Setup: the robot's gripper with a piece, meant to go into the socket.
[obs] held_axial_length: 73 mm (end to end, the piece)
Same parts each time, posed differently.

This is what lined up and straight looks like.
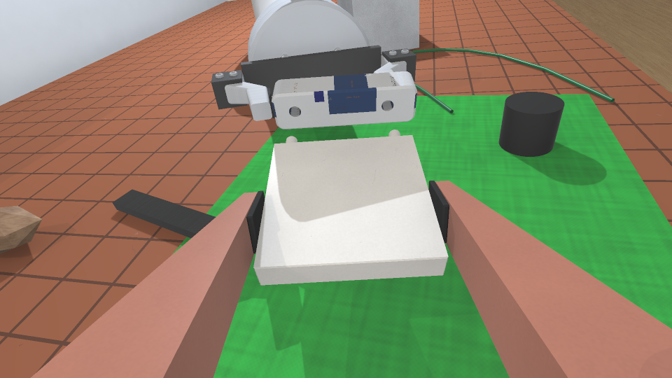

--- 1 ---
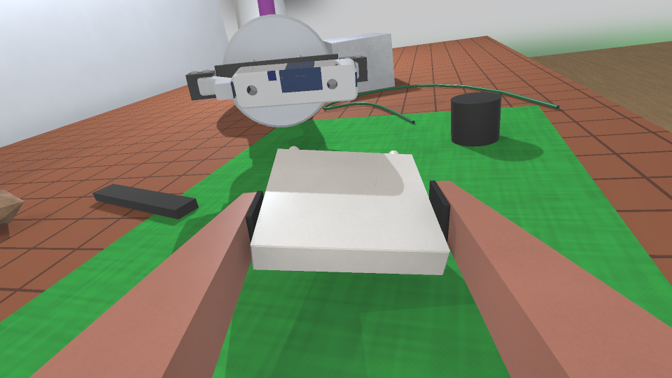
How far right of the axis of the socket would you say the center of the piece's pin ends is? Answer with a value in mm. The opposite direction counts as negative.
31
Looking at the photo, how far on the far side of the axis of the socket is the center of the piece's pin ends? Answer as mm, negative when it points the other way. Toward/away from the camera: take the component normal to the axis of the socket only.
10
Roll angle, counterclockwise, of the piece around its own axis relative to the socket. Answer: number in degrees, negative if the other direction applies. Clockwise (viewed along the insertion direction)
-7
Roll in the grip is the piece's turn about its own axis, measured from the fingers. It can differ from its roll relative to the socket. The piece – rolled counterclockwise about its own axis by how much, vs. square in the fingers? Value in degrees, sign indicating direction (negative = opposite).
-7

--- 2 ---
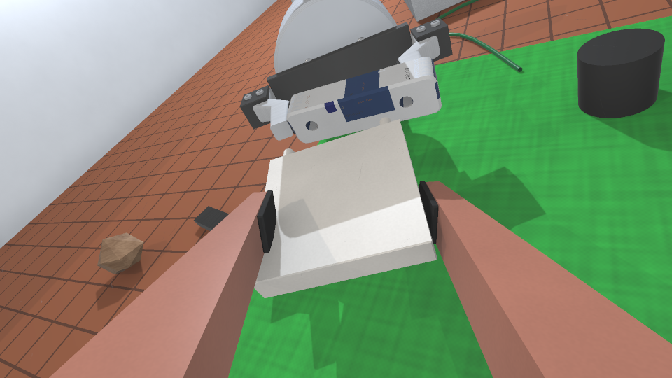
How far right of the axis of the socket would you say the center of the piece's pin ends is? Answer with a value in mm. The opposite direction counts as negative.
-9
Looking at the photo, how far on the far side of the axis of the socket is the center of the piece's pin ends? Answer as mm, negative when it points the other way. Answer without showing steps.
4
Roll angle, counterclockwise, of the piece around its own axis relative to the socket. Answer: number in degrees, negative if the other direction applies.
-1
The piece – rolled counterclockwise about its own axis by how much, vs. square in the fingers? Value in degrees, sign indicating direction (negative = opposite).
17

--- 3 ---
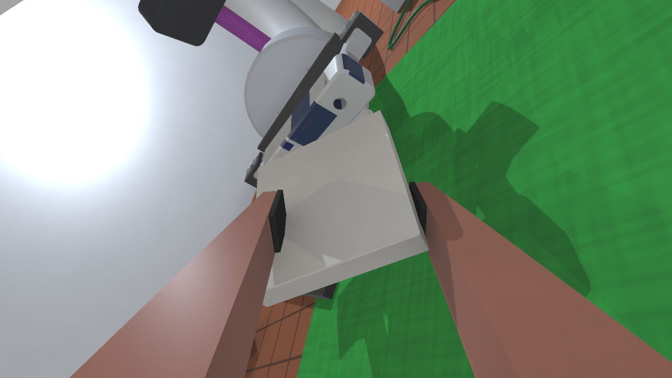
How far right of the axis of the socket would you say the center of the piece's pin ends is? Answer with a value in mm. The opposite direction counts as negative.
4
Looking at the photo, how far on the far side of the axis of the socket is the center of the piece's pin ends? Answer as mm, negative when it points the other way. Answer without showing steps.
-8
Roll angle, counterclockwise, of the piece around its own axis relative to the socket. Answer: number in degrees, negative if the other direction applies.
-27
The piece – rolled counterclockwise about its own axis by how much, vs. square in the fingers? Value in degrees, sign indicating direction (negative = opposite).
23
